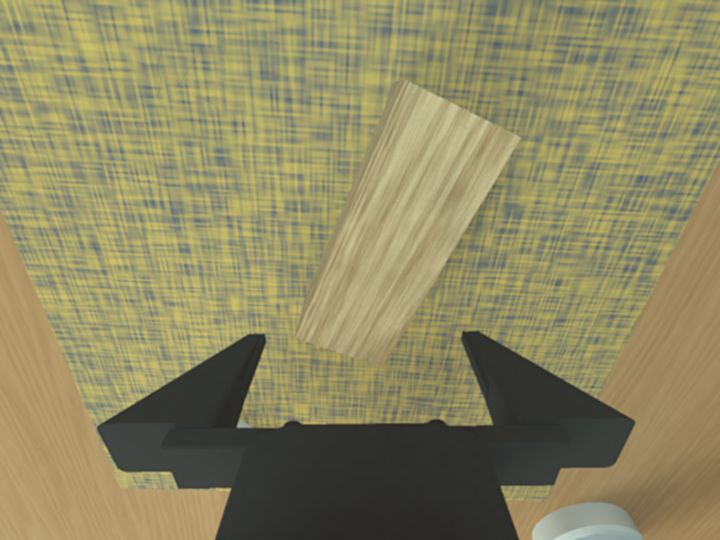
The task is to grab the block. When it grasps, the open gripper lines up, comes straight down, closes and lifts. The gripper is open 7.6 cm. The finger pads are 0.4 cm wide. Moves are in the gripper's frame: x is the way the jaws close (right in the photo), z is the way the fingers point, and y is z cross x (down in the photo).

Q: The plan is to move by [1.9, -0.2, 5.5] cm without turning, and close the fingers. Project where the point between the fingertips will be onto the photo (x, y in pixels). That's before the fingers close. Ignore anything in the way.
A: [398, 266]

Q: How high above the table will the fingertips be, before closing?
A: 1.8 cm

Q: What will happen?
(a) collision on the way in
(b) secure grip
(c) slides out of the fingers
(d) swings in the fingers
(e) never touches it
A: a

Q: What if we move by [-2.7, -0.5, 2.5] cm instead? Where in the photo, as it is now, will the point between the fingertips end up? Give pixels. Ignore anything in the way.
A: [302, 292]

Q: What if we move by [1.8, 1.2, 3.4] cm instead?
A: [400, 312]
